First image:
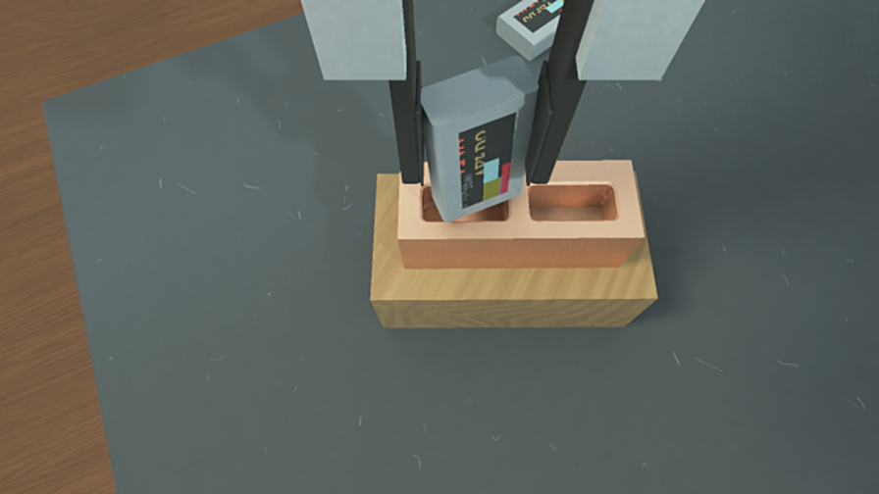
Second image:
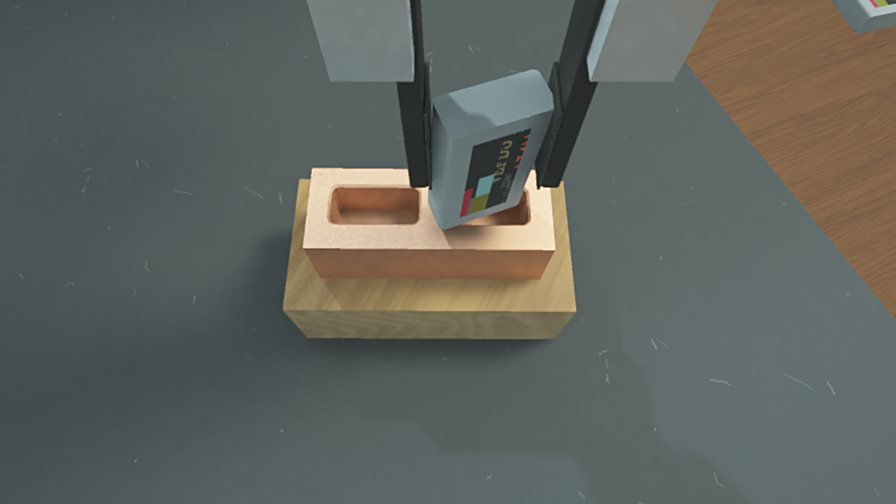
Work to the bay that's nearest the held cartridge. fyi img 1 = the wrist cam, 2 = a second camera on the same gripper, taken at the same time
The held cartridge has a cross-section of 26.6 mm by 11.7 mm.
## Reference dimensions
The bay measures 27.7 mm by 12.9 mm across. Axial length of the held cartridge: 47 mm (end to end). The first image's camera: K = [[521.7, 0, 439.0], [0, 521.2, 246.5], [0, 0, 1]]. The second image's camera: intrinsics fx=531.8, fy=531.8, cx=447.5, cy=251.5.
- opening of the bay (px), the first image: (465, 202)
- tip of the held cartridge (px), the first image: (477, 193)
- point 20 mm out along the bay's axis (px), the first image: (467, 168)
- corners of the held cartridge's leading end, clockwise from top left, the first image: (430, 193), (508, 164), (524, 193), (444, 223)
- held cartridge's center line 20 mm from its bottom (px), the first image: (477, 156)
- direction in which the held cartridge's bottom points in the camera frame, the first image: [0.06, 0.41, 0.91]
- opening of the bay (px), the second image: (483, 205)
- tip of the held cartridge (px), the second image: (473, 201)
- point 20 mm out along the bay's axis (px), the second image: (489, 170)
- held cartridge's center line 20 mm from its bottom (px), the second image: (481, 166)
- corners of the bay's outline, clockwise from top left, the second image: (439, 186), (526, 187), (529, 224), (439, 223)
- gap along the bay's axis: 4.1 mm
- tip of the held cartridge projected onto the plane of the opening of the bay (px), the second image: (472, 207)
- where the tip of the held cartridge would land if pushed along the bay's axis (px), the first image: (476, 199)

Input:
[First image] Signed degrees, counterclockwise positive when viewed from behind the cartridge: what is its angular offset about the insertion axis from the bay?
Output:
+22

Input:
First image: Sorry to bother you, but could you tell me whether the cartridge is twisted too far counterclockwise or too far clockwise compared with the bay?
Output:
Counterclockwise

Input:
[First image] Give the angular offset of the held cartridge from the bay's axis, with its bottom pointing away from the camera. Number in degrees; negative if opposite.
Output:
-1

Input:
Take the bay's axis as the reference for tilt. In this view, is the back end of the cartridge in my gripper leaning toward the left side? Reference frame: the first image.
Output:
Yes

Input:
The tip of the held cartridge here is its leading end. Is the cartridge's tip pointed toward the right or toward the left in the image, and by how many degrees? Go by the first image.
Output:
Toward the right, 3°

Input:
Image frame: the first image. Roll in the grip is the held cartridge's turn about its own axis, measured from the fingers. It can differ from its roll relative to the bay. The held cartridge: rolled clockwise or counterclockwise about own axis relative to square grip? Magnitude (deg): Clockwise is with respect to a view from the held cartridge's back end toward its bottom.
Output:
22 degrees counterclockwise
